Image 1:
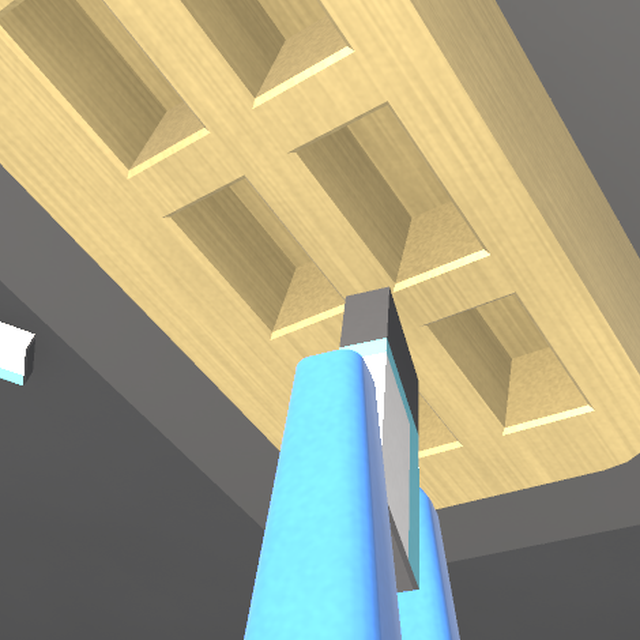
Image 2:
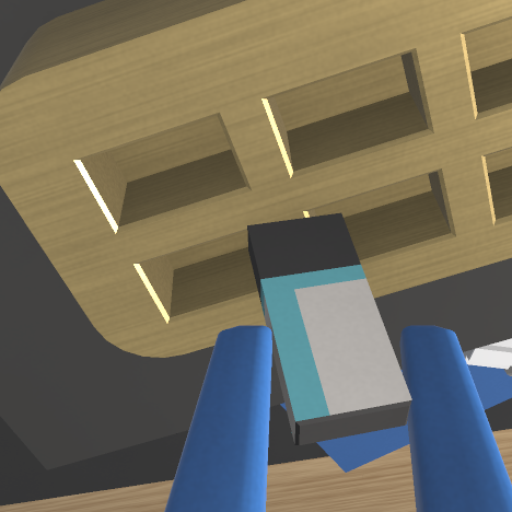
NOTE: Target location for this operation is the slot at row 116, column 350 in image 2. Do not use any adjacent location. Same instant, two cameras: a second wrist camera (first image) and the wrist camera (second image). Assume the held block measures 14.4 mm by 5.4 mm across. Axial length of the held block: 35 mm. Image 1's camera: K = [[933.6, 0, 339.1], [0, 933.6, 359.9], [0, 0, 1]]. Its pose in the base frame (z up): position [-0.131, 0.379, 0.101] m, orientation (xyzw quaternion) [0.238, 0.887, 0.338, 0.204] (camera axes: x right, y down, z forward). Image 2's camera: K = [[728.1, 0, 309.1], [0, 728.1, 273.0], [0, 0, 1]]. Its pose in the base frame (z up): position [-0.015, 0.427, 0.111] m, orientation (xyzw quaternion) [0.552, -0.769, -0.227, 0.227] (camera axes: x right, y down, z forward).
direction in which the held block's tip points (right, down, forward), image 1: [0.07, -0.57, 0.82]
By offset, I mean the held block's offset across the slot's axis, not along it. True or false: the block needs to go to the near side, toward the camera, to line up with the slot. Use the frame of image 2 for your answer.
True
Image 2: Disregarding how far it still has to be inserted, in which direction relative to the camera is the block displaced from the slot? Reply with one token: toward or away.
away
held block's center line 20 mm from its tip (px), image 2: (325, 331)
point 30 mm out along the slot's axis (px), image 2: (387, 228)
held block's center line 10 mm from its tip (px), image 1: (380, 386)
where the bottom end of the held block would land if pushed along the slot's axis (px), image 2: (290, 208)
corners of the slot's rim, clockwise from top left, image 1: (168, 219), (243, 181), (345, 306), (271, 335)
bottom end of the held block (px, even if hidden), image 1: (383, 338)
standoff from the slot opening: 6 mm
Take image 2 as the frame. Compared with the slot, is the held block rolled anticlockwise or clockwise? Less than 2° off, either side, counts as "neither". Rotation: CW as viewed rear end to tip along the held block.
clockwise
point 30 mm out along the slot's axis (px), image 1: (184, 442)
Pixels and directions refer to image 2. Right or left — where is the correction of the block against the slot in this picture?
Right
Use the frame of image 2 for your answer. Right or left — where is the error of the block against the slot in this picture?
Left
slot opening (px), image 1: (258, 264)
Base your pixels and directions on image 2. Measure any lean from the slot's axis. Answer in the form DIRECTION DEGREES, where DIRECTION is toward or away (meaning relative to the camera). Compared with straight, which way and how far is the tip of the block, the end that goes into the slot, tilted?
toward 12
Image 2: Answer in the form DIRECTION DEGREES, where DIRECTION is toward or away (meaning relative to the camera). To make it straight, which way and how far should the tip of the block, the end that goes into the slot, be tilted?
away 12
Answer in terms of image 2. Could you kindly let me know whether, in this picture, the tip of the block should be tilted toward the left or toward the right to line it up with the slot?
The tip should be tilted toward the right.
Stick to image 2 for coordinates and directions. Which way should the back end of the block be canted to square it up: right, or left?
It should be canted left.
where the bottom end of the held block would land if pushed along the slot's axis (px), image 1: (391, 304)
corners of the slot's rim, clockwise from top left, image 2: (267, 101), (412, 53), (429, 130), (293, 173)
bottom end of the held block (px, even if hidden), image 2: (294, 230)
